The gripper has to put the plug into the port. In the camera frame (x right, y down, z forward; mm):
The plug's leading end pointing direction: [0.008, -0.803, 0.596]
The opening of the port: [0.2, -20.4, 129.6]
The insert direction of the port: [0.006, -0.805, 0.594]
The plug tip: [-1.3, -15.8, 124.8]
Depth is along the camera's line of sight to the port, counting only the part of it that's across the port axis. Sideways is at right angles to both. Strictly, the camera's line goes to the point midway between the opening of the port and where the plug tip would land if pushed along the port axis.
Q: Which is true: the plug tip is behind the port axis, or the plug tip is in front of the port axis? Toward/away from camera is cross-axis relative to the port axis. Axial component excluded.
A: In front
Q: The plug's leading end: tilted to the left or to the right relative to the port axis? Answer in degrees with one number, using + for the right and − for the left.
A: 0
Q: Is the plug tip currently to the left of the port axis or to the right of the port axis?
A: Left
